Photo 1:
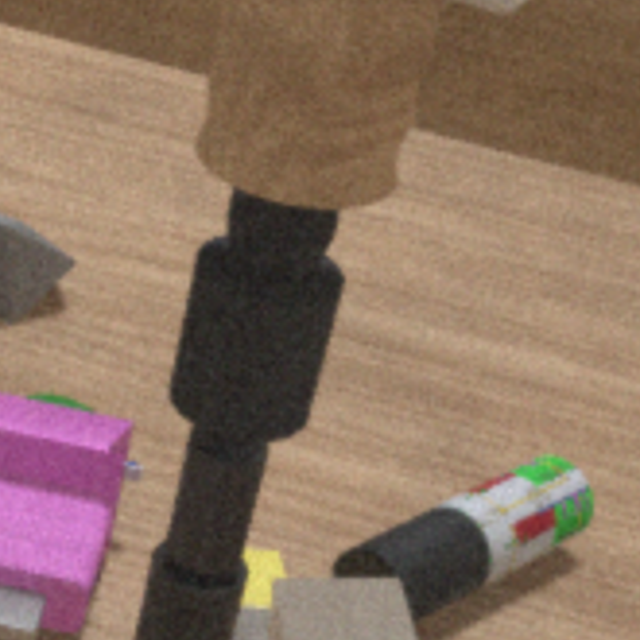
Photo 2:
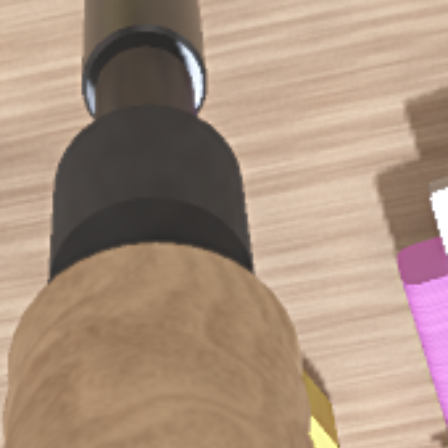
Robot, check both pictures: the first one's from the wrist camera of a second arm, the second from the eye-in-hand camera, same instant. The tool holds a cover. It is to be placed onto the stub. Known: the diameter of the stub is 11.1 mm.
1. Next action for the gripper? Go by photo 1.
It's lined up and straight, so slide it straight on.
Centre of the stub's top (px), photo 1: x=232, y=428
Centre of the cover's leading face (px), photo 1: x=238, y=404
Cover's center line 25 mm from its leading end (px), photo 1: x=278, y=235
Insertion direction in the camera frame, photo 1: [-0.12, 0.78, 0.61]
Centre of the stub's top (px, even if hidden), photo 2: x=147, y=175
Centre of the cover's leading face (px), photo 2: x=148, y=192
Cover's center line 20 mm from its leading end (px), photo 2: x=151, y=289
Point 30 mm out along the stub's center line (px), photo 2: x=152, y=322
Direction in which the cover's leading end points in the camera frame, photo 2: [0.01, -0.59, 0.81]
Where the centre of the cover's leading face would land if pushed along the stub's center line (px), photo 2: x=147, y=175
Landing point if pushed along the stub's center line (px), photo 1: x=232, y=428
